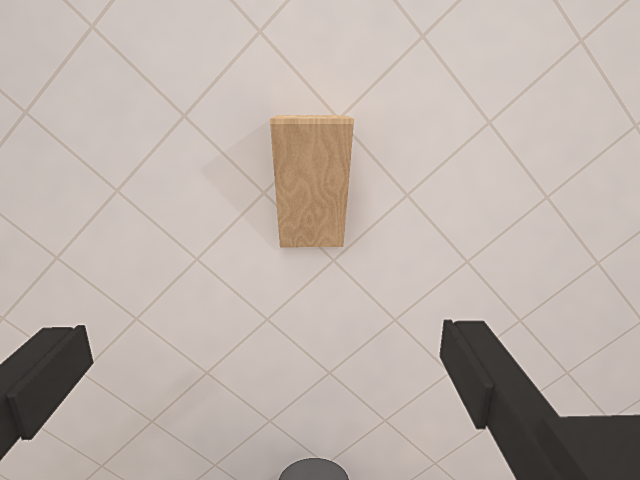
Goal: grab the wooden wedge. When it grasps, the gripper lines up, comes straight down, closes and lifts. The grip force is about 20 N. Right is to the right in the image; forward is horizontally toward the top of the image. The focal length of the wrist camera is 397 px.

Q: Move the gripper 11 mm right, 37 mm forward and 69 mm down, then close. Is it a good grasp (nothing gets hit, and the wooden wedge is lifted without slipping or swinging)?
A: Yes

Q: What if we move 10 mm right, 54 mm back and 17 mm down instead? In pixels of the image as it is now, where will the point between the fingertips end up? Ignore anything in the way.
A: (306, 438)

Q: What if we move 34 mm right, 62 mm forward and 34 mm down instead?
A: (379, 108)

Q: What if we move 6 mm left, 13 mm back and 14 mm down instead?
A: (255, 349)

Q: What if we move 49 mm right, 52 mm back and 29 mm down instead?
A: (404, 409)

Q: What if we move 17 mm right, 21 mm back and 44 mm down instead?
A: (321, 321)

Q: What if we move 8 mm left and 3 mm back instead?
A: (238, 350)

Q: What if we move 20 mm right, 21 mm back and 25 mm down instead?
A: (332, 350)
